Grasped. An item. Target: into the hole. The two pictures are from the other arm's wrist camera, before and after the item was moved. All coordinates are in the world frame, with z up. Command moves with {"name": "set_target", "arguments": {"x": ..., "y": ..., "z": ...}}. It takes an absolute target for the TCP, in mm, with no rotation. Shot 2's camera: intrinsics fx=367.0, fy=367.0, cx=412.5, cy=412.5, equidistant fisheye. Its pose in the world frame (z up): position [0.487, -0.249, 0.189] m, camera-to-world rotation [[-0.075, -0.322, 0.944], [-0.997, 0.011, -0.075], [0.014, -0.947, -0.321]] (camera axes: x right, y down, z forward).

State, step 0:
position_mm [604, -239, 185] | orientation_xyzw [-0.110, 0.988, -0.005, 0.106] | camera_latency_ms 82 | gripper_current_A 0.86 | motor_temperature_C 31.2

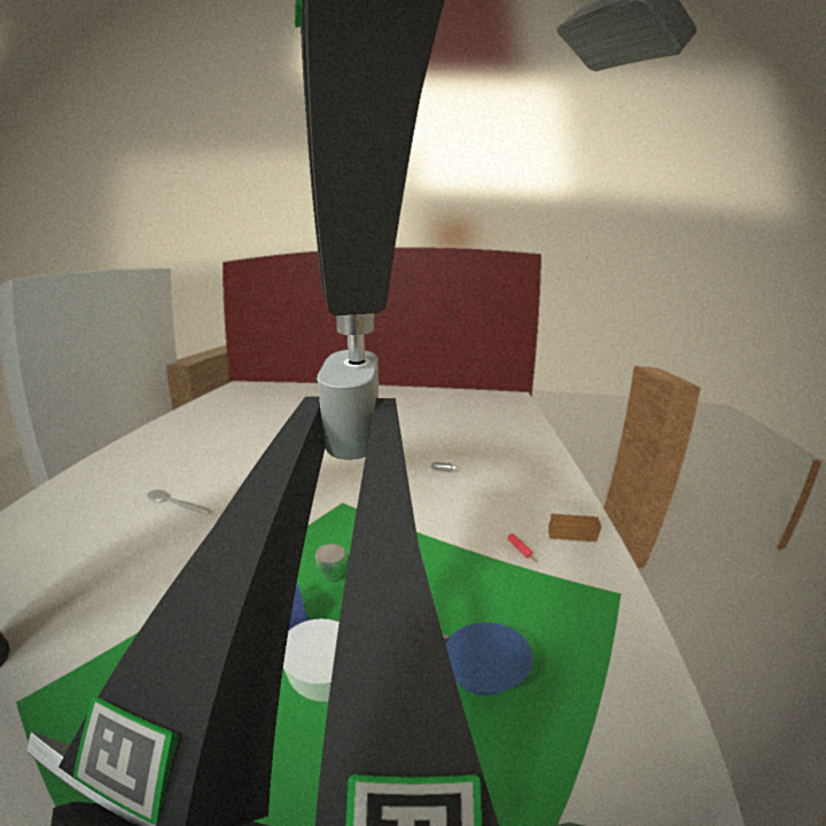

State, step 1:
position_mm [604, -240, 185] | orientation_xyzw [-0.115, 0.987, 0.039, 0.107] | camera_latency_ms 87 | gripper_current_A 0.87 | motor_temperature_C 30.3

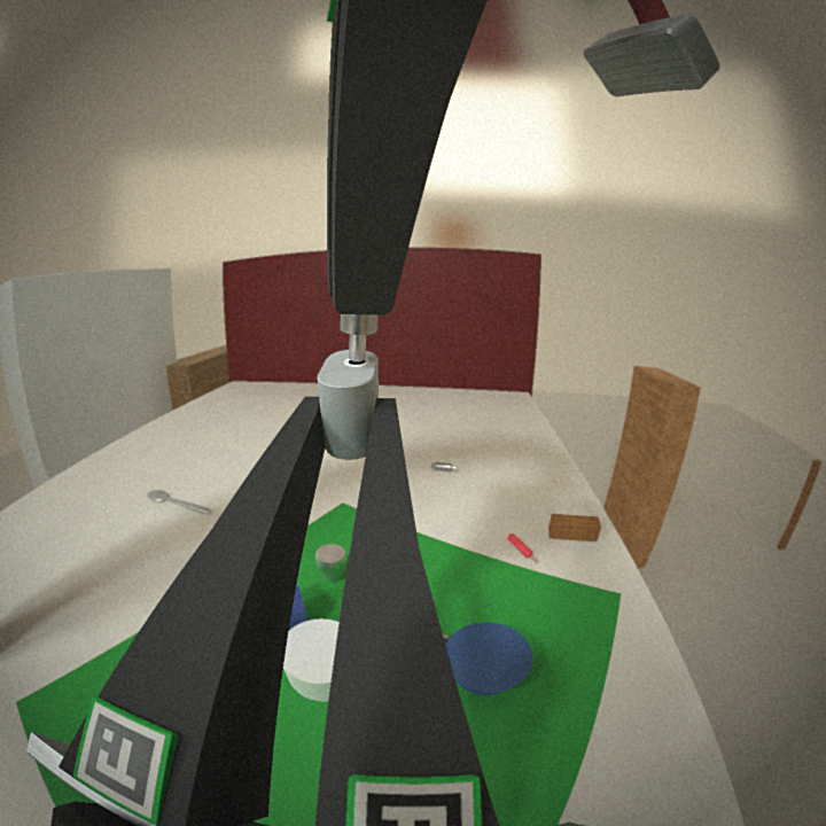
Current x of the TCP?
604

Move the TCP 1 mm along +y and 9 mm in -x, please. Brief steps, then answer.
Now at [604, -240, 185]
Move by [-9, 1, 0]
x: 604 - 9 = 595
y: -240 + 1 = -239
z: 185 + 0 = 185
Answer: {"name": "set_target", "arguments": {"x": 595, "y": -239, "z": 185}}

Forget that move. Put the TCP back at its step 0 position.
{"name": "set_target", "arguments": {"x": 604, "y": -239, "z": 185}}
